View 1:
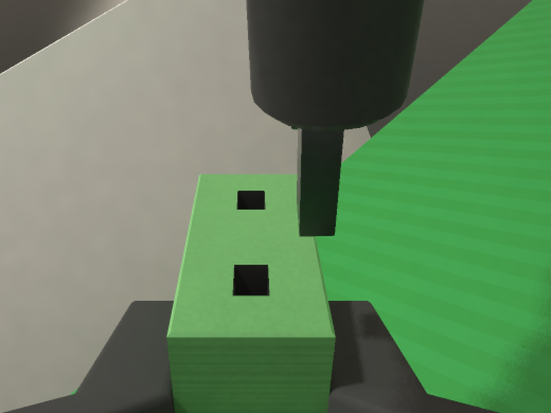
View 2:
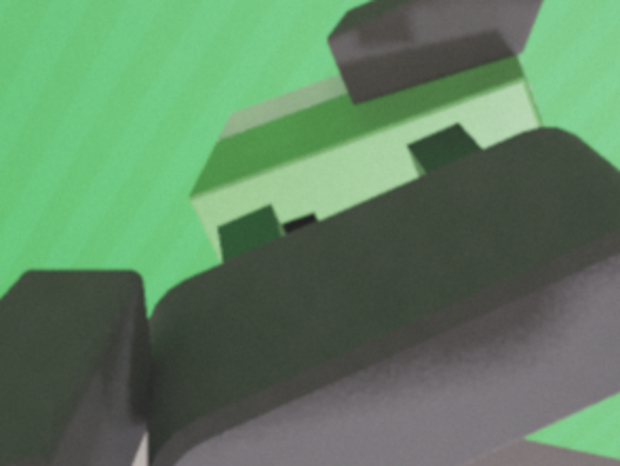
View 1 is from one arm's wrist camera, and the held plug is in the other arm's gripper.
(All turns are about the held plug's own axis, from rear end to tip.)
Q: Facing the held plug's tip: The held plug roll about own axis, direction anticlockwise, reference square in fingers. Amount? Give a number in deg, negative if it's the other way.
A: -20.0
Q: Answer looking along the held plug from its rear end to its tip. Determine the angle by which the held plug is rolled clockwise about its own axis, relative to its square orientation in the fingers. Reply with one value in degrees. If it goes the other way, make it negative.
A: -20.0
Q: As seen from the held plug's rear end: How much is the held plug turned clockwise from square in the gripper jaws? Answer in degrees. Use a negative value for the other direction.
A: -20.0
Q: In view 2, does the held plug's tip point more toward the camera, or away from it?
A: away
